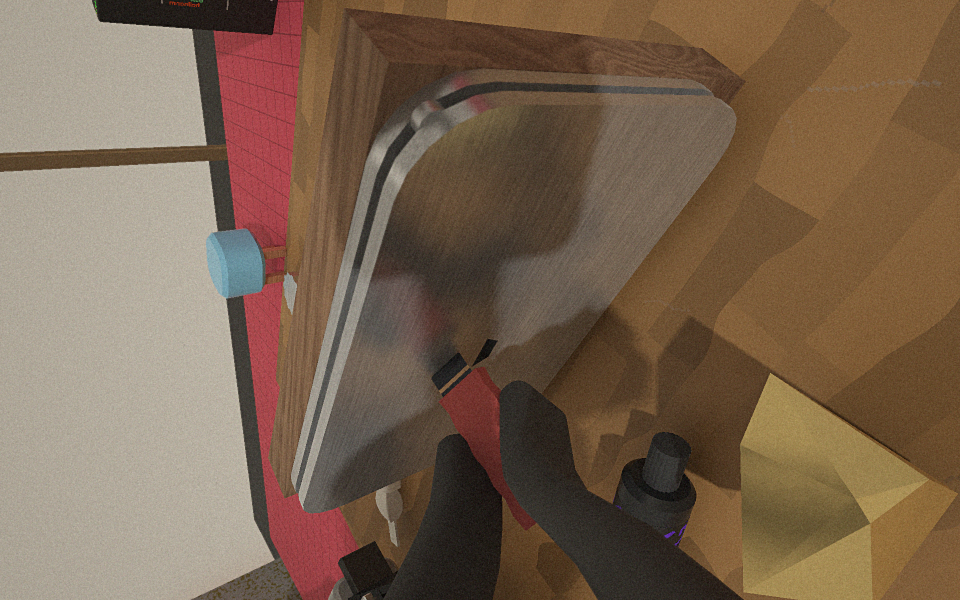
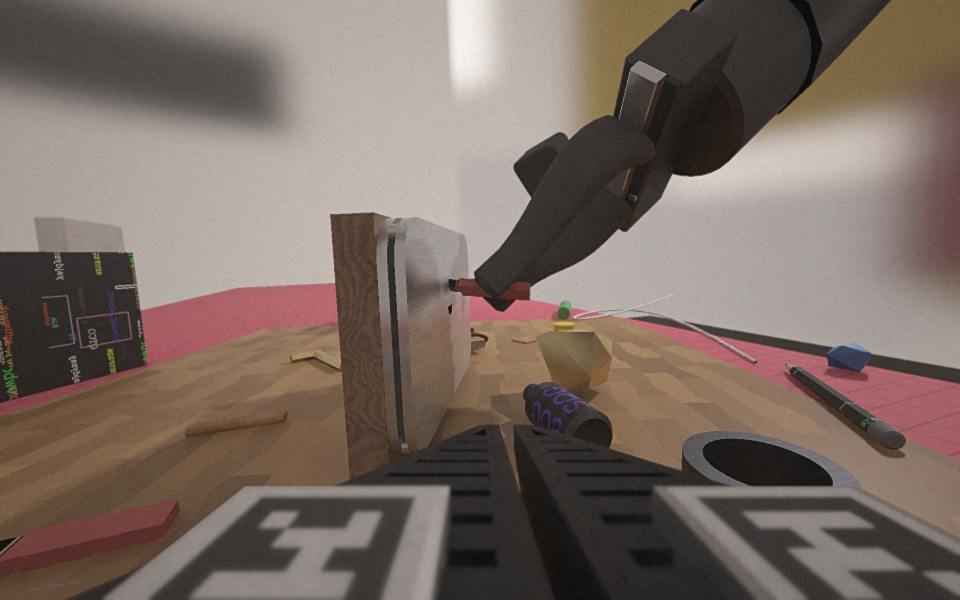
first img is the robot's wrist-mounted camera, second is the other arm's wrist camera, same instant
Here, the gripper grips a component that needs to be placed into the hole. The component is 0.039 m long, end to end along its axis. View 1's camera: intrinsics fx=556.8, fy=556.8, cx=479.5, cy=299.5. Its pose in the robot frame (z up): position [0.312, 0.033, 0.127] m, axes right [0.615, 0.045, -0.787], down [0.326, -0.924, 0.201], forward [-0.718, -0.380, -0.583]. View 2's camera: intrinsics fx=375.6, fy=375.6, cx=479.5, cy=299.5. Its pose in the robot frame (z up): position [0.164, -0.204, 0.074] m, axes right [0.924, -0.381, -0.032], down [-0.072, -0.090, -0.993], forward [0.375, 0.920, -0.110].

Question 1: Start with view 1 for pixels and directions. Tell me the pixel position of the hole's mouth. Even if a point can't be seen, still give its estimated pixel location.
(486, 351)

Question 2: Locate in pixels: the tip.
(448, 364)

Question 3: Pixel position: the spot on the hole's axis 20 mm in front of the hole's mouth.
(532, 418)

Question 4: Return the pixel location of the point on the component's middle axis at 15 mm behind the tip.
(484, 418)

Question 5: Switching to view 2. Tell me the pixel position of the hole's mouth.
(450, 309)

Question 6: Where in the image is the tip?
(450, 286)

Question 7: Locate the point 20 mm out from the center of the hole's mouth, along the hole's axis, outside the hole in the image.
(490, 309)

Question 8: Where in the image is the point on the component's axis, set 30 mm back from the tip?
(511, 290)

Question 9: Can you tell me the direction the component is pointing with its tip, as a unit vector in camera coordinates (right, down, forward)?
[-0.98, -0.08, 0.18]

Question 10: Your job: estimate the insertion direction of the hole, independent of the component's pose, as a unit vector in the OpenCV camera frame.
[-0.99, 0.02, 0.11]

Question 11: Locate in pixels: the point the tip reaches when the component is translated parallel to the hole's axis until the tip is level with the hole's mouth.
(449, 286)

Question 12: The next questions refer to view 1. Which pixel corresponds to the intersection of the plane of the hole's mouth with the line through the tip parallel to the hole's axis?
(447, 363)

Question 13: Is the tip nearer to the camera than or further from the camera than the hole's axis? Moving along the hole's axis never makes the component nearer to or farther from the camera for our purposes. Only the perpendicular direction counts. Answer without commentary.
Nearer

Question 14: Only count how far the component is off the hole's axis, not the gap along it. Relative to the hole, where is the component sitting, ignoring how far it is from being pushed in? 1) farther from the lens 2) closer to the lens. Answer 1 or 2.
2

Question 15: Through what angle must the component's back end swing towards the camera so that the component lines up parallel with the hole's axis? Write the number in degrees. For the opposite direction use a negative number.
+7

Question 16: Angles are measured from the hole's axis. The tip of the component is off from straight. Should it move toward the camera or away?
away

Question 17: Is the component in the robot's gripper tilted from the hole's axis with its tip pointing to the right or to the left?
Left

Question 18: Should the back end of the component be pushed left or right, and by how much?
Left, 2°

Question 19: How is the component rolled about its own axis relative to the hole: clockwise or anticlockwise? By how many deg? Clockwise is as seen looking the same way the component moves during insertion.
Clockwise, 28°

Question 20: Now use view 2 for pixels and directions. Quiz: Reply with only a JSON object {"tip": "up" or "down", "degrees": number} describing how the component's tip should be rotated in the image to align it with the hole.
{"tip": "down", "degrees": 6}

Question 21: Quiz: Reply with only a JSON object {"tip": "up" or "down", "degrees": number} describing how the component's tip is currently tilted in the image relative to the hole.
{"tip": "up", "degrees": 6}

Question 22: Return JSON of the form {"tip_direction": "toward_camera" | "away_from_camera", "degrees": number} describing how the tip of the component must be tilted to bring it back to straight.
{"tip_direction": "toward_camera", "degrees": 4}

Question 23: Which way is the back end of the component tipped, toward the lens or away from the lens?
Toward the lens
